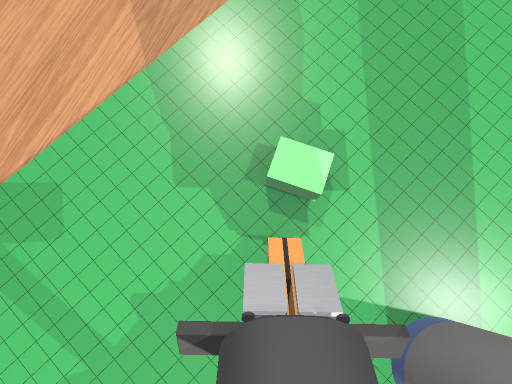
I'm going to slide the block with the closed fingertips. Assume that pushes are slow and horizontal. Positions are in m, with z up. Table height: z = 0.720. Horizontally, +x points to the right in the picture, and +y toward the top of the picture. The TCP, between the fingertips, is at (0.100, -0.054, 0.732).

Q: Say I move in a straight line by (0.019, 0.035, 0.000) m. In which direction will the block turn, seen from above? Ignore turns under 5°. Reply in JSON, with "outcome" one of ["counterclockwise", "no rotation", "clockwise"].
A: {"outcome": "counterclockwise"}

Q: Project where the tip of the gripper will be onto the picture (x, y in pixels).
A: (316, 184)

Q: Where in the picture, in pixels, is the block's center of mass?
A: (298, 169)

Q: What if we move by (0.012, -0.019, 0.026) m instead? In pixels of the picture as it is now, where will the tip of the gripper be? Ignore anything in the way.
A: (318, 293)

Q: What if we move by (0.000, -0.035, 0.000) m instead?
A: (284, 322)
